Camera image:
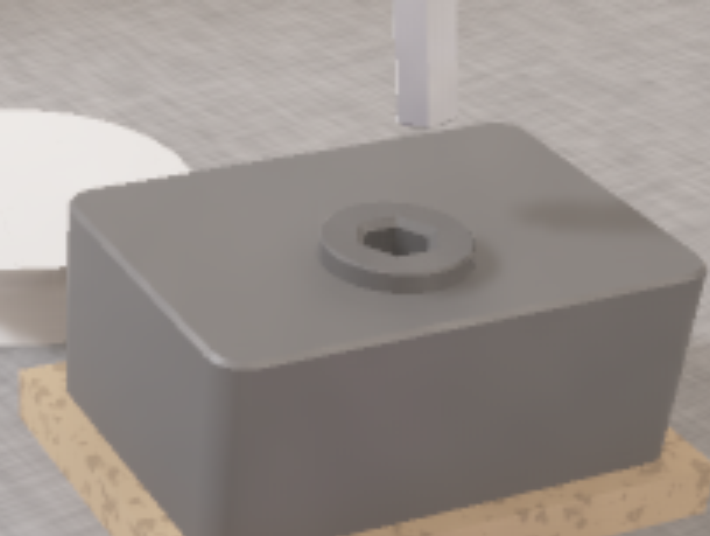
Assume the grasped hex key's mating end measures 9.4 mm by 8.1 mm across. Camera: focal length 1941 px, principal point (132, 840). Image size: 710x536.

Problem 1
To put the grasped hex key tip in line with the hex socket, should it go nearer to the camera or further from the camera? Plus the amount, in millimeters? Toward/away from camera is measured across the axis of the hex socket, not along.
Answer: nearer, 15 mm
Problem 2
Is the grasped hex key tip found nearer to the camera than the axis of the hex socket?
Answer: no
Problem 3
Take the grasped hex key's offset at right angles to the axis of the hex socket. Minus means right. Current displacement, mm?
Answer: -2 mm
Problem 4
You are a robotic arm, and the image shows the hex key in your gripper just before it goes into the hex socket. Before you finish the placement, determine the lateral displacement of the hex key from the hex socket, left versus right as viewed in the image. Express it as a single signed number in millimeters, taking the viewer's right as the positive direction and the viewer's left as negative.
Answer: +2 mm
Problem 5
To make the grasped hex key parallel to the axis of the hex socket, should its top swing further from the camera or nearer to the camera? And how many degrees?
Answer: further, 2°
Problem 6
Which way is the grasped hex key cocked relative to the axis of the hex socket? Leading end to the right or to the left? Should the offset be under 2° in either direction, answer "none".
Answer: right
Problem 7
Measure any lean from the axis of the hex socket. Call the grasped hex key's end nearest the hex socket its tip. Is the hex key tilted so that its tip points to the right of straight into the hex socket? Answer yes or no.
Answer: yes
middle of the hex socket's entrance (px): (397, 235)
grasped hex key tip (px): (426, 116)
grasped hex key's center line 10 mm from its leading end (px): (425, 44)
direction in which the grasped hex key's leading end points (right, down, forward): [0.12, 0.72, 0.68]
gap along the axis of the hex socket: 11 mm
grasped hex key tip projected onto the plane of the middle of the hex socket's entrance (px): (416, 191)
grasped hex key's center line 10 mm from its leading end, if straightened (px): (437, 43)
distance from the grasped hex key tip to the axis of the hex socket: 15 mm
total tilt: 9°
